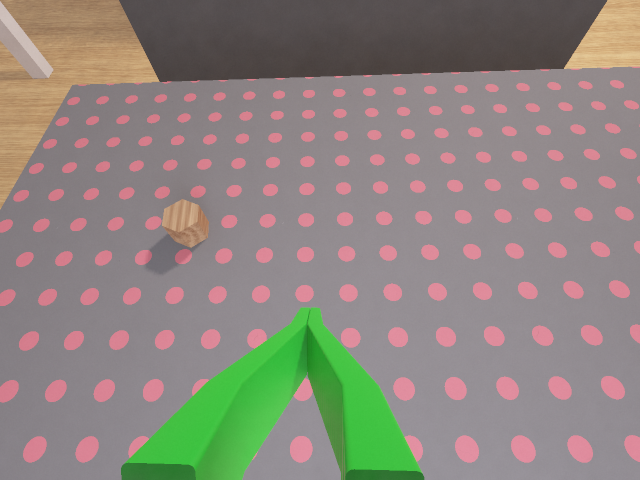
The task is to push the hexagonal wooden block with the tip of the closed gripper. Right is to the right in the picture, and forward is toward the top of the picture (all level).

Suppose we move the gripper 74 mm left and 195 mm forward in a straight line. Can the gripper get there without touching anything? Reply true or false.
true
